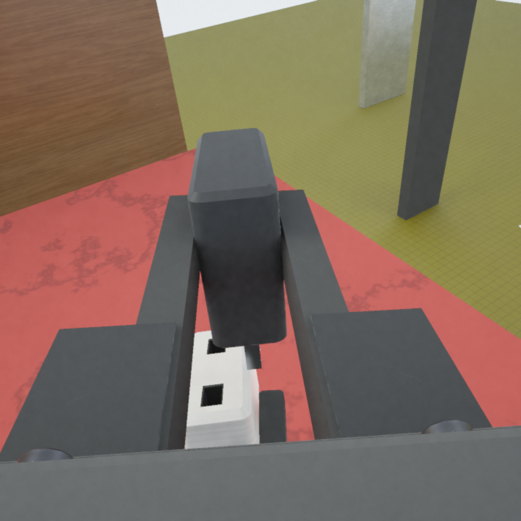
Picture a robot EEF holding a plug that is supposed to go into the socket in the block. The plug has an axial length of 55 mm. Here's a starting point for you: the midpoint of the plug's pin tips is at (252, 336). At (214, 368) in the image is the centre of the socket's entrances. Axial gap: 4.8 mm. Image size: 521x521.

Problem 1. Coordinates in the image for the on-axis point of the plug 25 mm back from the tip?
(243, 264)

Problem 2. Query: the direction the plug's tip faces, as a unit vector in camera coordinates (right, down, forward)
[0.08, 0.85, 0.52]

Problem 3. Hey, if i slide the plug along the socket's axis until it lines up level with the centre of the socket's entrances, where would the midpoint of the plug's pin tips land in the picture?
(254, 349)

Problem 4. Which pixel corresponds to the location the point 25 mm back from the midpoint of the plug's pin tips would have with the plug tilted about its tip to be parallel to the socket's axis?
(239, 260)

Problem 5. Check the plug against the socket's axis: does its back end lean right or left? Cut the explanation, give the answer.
Right

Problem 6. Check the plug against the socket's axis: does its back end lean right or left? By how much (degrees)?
2° right

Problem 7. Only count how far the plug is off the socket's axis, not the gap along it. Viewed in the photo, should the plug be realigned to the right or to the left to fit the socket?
Left

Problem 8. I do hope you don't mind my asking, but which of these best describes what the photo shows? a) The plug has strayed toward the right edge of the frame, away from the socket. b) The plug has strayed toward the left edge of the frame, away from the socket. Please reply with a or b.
a

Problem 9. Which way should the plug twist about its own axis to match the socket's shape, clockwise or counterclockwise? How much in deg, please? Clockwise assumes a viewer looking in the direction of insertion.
1° clockwise

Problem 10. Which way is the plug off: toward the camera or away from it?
Away from the camera, 5 mm.

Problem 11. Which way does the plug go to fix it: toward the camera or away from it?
Toward the camera, 5 mm.

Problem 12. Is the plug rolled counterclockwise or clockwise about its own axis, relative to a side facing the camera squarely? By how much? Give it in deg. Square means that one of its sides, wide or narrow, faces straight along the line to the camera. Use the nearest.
2° clockwise

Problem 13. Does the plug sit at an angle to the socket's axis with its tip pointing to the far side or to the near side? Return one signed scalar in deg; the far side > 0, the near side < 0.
6

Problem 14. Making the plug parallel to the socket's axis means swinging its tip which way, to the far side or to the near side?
Near side
